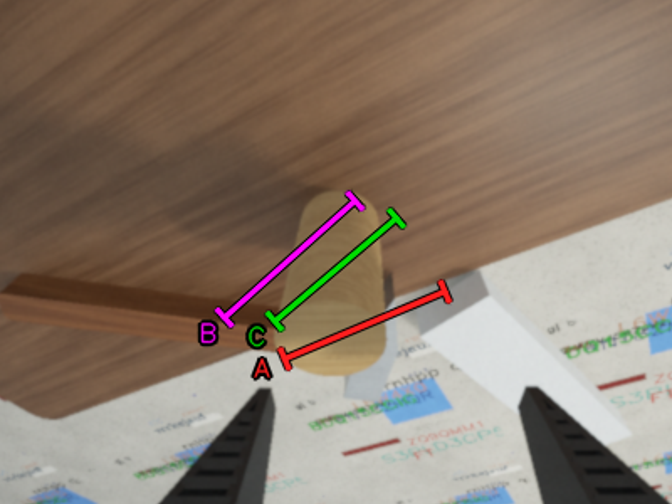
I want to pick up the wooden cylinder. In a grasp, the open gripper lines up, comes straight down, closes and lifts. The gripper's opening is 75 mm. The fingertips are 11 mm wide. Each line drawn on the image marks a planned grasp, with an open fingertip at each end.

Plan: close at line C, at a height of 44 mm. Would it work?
Yes.
